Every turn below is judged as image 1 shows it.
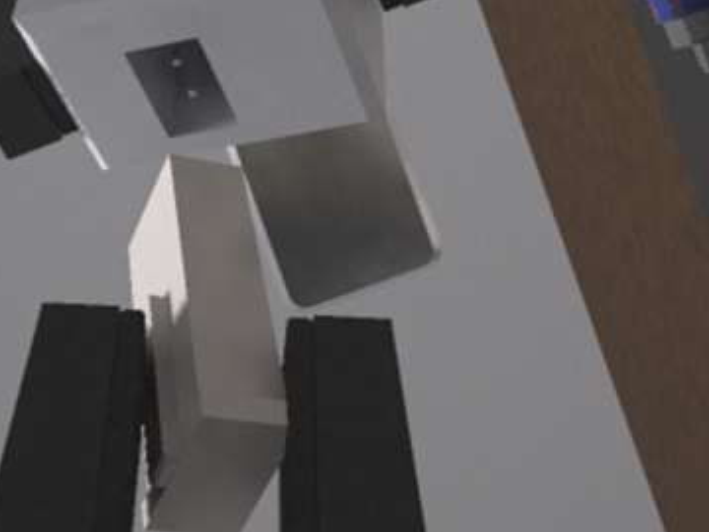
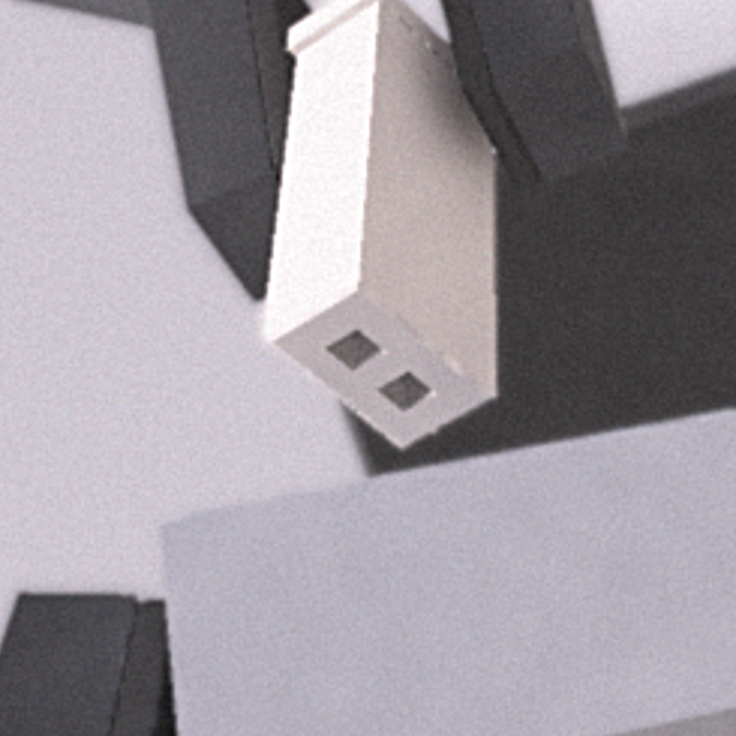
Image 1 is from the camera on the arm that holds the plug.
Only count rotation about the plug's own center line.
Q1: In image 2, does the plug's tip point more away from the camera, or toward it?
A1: Toward

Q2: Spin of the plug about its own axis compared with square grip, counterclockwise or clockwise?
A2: Clockwise

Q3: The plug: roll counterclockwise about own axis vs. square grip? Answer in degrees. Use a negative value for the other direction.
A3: -18
